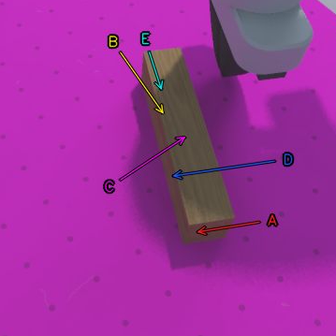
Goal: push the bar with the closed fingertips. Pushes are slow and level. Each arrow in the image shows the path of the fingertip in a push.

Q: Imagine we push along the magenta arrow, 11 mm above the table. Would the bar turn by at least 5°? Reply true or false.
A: false

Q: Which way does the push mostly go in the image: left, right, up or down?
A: right
